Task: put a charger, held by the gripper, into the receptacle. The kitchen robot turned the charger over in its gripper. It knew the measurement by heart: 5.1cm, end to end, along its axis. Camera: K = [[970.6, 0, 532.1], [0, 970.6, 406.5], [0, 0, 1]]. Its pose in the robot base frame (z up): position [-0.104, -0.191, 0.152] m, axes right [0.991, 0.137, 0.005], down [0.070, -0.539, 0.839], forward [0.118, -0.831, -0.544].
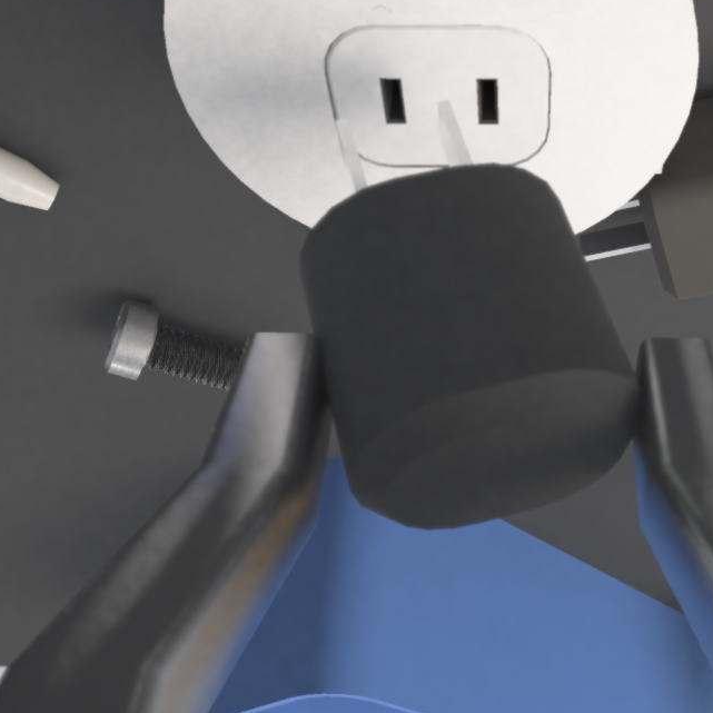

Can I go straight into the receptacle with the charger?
No. Tilt the charger's rear end 17 degrees to the left, pivoting on its leading end. Move the charger 5.6 mm to the right and 3.2 mm away from the viewer. Then guide it straight in.
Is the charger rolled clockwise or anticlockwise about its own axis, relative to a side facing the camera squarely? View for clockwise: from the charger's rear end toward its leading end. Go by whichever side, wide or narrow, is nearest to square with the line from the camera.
clockwise
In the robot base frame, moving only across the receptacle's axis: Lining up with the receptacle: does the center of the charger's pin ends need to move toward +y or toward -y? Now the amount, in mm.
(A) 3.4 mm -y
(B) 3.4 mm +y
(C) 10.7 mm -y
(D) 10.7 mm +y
A
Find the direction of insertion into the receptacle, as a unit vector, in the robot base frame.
[0.00, 0.00, -1.00]
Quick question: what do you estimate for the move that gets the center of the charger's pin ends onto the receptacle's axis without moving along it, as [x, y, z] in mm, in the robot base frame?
[5.5, -3.4, 0.0]
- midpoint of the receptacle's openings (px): (440, 101)
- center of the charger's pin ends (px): (394, 127)
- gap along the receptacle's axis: 9.8 mm
